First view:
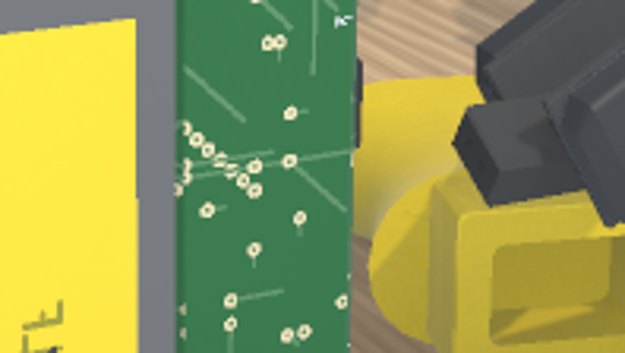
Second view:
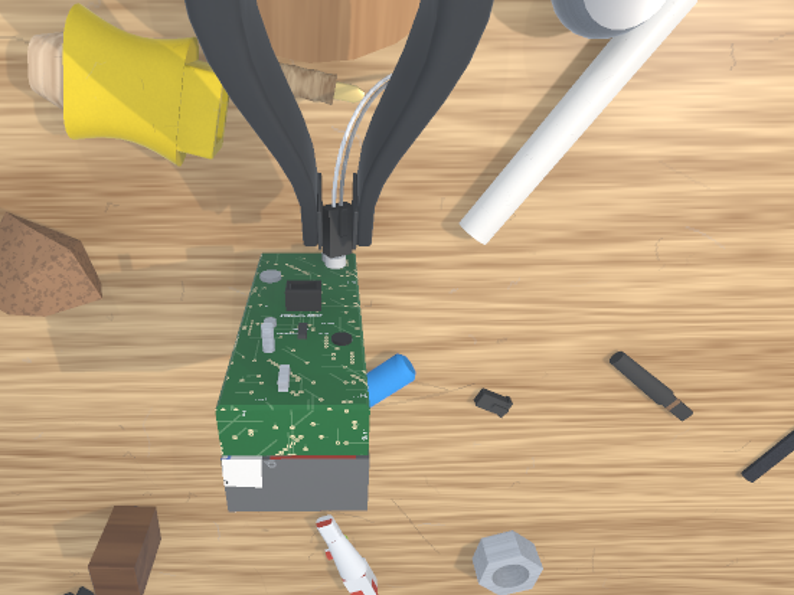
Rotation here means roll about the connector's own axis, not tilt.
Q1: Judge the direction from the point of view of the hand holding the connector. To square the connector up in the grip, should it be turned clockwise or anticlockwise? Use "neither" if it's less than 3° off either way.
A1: clockwise
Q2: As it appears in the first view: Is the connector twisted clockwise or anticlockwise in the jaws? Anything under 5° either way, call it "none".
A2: clockwise
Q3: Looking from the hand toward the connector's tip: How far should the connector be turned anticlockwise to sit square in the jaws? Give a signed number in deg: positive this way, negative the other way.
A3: -30
